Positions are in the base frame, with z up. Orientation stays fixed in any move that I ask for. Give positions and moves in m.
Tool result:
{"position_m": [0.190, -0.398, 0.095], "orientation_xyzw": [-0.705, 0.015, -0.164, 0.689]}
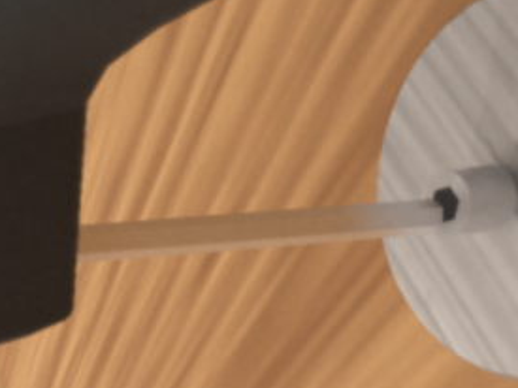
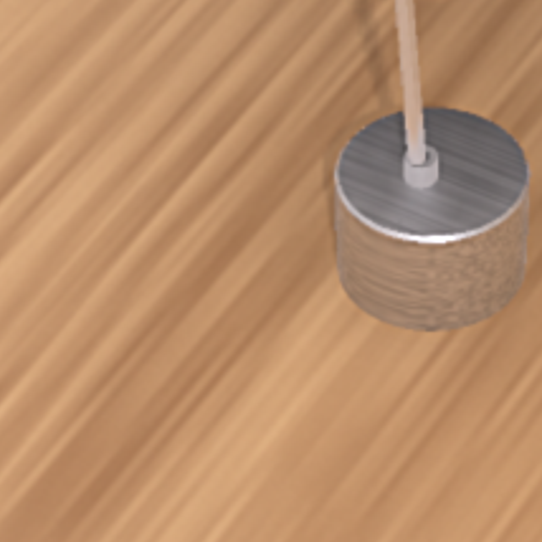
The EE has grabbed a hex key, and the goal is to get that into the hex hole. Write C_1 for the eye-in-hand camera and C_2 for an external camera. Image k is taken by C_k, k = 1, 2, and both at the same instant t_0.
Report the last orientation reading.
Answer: [-0.705, 0.015, -0.164, 0.689]

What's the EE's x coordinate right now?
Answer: 0.190 m

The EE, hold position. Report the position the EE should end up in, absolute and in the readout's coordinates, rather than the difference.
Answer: [0.190, -0.398, 0.095]
